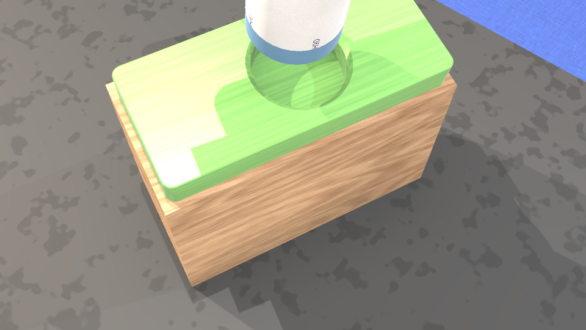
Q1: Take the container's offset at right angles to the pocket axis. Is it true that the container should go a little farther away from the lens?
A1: No

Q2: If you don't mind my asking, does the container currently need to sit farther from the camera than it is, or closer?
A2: closer

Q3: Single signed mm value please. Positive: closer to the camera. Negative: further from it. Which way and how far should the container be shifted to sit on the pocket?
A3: 5.9

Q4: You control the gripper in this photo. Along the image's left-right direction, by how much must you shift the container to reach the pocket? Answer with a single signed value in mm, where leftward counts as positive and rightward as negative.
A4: -4.1 mm
